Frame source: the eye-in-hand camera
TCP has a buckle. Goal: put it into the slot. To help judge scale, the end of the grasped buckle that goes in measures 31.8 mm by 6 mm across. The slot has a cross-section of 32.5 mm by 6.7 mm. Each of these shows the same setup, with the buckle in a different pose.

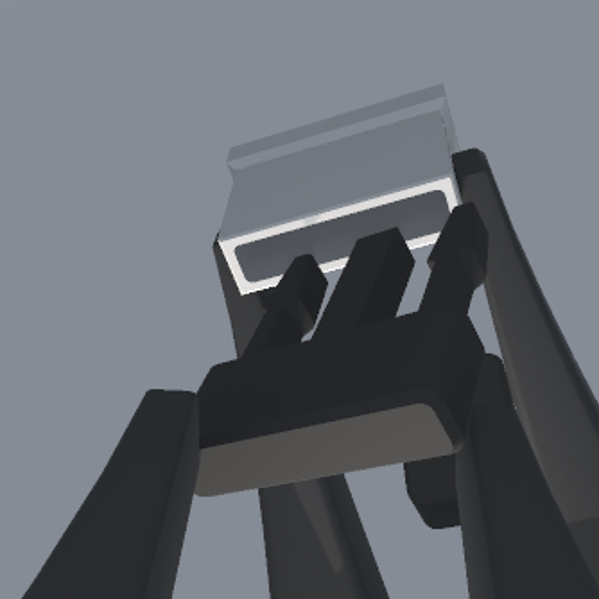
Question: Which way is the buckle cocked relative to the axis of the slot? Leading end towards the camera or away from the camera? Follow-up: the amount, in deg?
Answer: 6° towards
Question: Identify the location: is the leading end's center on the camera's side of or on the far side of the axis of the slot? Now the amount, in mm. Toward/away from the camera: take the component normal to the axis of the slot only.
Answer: 2 mm to the camera's side
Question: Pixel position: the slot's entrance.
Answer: (342, 237)
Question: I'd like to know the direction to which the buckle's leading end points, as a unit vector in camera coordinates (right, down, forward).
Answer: [0.27, -0.63, 0.73]

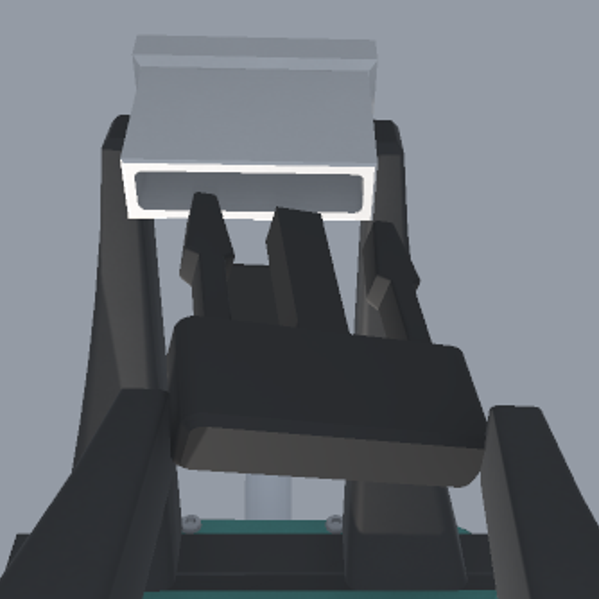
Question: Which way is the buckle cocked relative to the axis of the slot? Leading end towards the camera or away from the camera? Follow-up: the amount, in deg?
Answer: 0°
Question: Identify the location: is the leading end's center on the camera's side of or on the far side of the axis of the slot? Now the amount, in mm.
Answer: 0 mm
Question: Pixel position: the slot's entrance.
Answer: (250, 192)
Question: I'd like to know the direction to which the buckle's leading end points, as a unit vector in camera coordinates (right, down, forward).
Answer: [-0.15, -0.71, 0.69]
